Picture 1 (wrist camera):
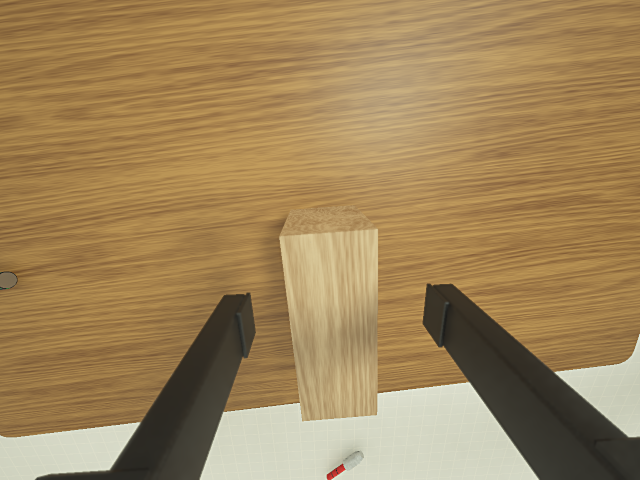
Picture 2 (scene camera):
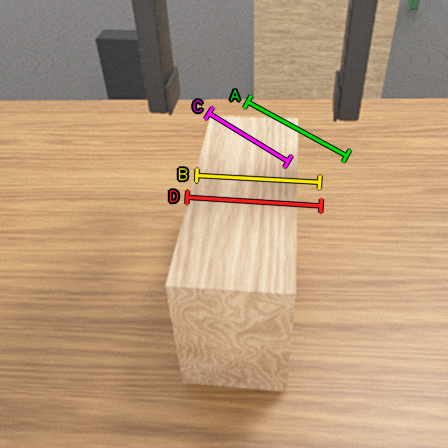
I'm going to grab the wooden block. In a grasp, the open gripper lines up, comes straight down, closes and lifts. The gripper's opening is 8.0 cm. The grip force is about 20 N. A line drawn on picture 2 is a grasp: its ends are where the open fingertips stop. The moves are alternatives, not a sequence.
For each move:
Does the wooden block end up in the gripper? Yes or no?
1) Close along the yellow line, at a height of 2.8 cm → Yes
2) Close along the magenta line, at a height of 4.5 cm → No
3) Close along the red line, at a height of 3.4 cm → Yes
